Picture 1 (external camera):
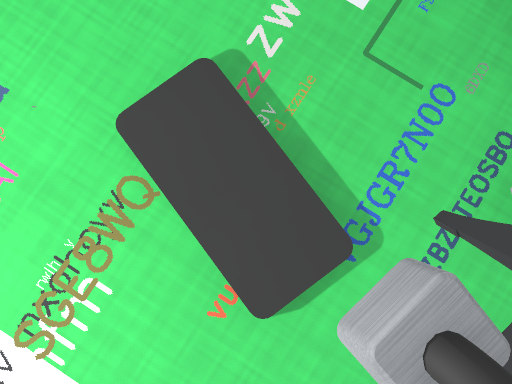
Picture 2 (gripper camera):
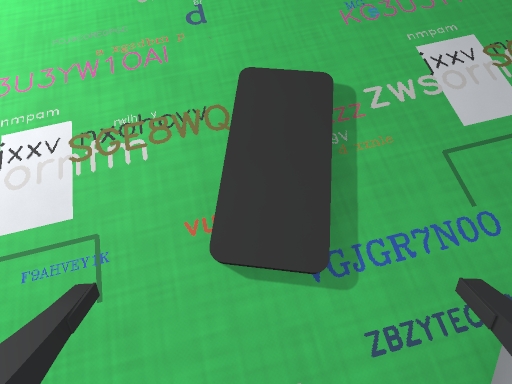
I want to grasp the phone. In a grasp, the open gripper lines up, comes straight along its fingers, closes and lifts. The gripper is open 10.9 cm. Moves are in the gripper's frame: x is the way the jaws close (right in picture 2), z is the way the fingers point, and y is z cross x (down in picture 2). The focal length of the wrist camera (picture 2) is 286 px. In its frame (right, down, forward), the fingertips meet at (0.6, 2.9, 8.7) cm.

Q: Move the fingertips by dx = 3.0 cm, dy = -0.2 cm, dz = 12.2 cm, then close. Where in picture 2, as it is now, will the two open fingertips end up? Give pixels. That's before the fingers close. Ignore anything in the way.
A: (231, 161) and (389, 157)

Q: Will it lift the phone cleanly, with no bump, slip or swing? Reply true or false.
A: false

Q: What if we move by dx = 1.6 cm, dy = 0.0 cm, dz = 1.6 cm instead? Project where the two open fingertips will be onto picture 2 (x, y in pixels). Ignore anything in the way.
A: (166, 255) and (474, 251)

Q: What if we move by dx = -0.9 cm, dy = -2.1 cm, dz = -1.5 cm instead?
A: (2, 265) and (482, 258)
